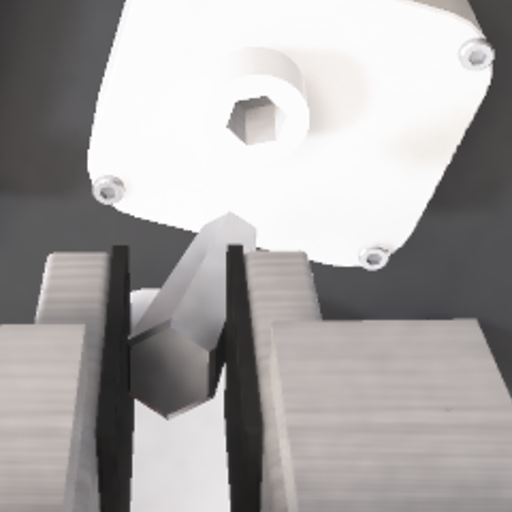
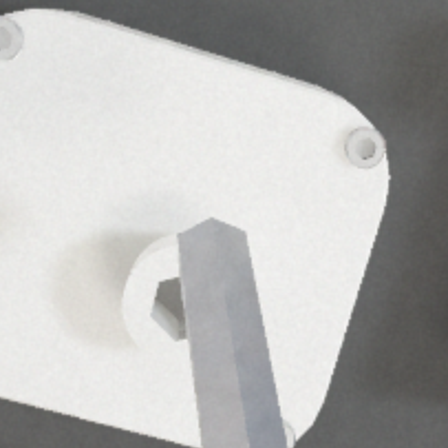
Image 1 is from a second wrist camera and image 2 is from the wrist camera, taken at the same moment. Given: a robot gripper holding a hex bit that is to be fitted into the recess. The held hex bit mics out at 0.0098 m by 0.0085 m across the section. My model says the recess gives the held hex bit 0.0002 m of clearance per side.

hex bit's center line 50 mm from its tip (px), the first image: (193, 319)
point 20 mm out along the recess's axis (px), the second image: (178, 344)
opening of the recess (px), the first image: (256, 121)
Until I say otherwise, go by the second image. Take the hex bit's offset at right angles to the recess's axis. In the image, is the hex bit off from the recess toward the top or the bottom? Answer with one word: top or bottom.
top
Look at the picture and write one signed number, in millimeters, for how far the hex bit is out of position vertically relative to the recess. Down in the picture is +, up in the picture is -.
-12 mm
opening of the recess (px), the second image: (184, 307)
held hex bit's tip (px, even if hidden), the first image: (229, 241)
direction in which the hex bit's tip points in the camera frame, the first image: [0.12, -0.10, 0.99]
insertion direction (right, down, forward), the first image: [0.02, -0.56, 0.83]
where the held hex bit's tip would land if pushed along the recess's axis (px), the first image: (228, 179)
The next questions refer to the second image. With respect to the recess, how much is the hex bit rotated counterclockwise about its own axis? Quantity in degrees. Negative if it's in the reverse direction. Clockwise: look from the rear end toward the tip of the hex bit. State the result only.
17
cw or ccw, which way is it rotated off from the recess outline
ccw
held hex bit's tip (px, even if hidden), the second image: (211, 245)
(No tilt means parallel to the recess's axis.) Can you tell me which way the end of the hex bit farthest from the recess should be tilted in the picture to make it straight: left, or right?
Left
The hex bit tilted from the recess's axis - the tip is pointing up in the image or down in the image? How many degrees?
up, 28°
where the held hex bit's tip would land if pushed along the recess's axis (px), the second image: (213, 222)
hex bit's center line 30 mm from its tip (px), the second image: (239, 421)
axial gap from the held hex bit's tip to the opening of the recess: 17 mm
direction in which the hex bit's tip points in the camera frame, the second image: [-0.15, -0.75, 0.65]
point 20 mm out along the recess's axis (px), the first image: (261, 190)
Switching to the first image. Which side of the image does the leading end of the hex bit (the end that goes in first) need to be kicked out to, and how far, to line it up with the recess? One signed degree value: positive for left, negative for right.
4°
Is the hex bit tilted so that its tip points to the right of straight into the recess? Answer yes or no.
yes
